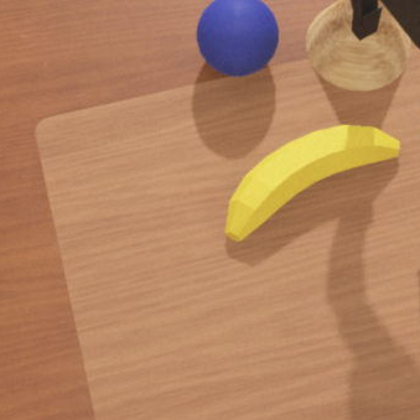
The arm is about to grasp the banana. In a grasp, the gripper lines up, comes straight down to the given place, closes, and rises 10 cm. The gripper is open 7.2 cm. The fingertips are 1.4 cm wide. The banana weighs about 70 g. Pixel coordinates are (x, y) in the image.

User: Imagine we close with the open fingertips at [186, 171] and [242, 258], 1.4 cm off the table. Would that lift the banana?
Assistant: No.
